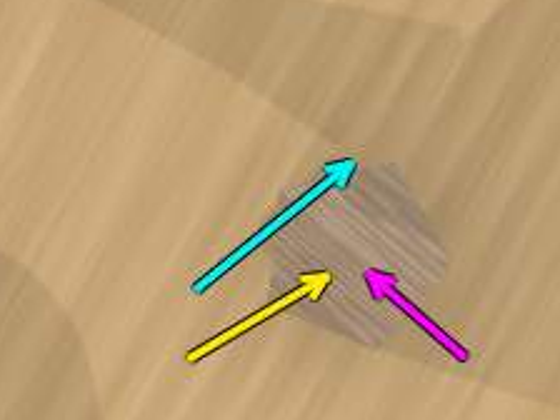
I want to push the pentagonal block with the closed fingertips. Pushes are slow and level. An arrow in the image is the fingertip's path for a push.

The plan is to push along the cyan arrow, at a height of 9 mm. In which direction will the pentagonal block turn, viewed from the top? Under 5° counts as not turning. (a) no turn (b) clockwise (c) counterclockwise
b
